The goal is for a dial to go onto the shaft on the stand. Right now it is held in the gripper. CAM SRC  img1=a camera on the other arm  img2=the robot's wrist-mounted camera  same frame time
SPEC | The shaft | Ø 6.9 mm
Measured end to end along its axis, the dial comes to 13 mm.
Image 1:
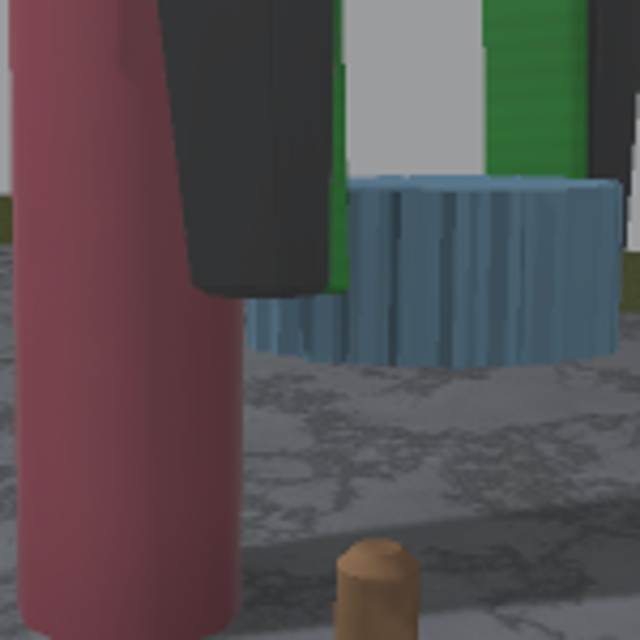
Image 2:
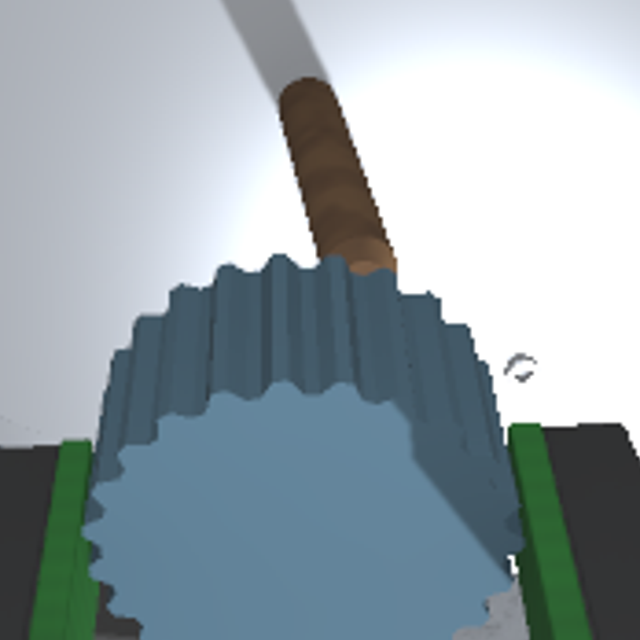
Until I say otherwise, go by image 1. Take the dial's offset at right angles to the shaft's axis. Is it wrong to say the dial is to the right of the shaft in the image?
No
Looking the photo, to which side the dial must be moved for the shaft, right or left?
Left
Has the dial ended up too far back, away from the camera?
Yes
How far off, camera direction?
6.8 mm too far from the camera.
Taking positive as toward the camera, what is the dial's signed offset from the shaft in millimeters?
-6.8 mm
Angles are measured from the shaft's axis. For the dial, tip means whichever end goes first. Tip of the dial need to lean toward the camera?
No
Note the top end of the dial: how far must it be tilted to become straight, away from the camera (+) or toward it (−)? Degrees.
-8°
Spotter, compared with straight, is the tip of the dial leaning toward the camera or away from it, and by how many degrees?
Toward the camera, 8°
